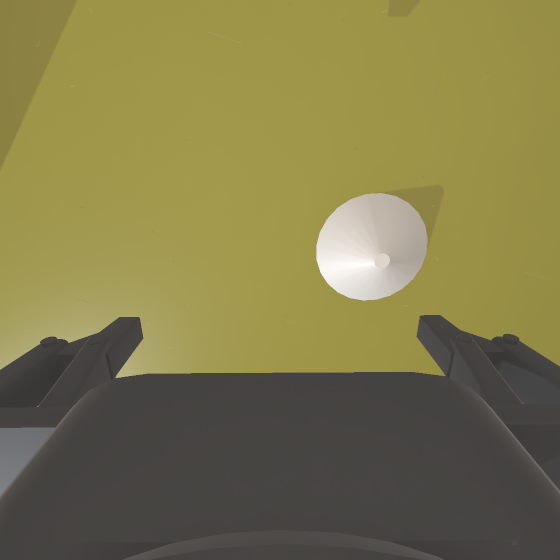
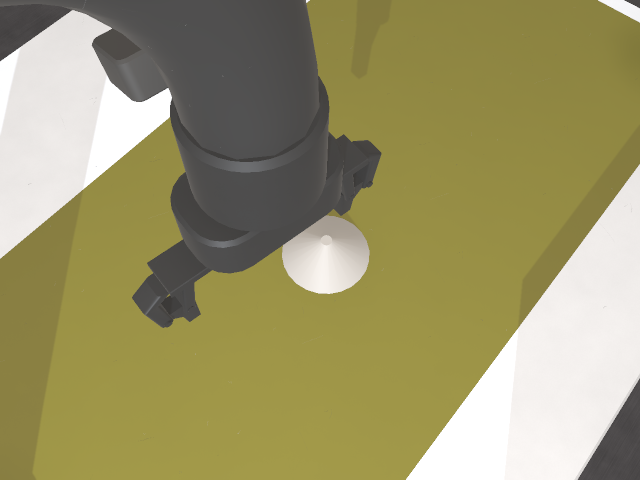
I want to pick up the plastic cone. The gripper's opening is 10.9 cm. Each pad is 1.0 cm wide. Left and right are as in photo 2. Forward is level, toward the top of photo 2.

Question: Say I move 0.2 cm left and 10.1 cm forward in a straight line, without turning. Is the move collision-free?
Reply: Yes
